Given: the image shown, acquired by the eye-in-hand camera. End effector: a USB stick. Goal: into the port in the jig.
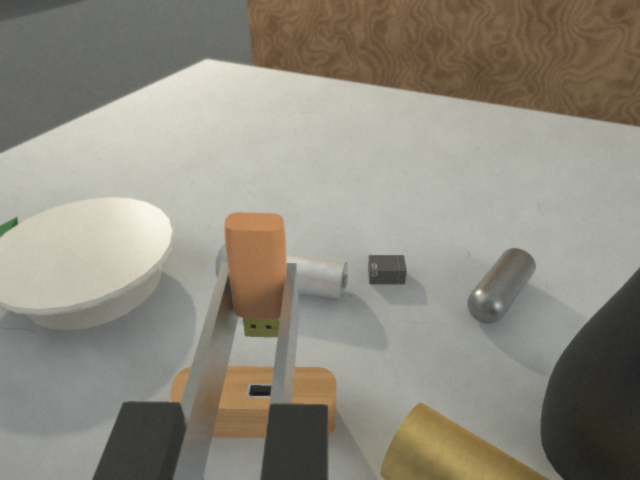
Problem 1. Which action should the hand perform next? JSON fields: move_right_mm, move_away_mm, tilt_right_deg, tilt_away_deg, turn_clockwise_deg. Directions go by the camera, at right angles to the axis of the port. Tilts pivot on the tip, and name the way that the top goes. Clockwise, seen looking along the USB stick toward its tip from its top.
{"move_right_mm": -1.9, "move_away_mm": 2.4, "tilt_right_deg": -2, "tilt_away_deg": 2, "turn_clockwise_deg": 0}
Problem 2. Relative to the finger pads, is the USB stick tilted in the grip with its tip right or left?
Left
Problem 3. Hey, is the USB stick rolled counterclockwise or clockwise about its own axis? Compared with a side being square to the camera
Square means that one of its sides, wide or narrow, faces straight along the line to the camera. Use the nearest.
Clockwise
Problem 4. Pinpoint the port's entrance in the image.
x=265, y=390
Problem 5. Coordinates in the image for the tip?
x=262, y=332
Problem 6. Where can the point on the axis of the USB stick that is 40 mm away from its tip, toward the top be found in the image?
x=256, y=244
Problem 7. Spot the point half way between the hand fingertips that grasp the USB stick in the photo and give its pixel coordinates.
x=262, y=289
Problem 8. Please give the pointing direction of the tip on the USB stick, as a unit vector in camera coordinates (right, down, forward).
[-0.02, 0.78, 0.63]
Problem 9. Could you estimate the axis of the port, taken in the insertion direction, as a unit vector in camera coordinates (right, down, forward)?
[0.01, 0.80, 0.60]
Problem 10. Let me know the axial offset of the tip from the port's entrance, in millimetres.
36.0 mm
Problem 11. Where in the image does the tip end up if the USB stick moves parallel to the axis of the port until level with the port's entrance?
x=270, y=394
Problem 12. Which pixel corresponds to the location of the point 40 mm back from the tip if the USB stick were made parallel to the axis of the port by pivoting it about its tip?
x=251, y=242
